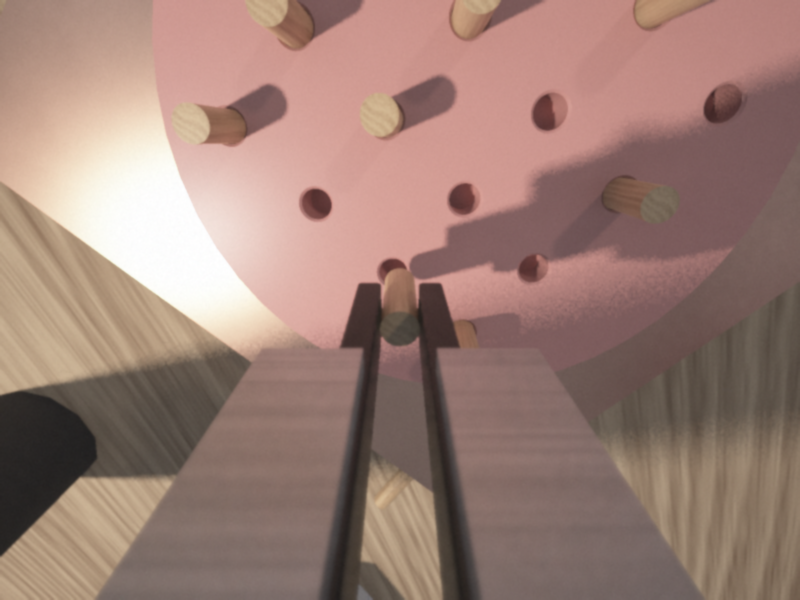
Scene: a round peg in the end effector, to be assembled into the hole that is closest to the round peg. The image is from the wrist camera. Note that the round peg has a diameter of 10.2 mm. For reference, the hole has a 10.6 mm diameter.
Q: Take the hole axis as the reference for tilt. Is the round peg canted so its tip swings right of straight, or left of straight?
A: Left
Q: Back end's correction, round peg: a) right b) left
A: b
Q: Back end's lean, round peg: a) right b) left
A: a
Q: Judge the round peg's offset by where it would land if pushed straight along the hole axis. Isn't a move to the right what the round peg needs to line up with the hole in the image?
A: No
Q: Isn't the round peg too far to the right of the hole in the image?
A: Yes
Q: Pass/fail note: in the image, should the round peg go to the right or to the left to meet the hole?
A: To the left
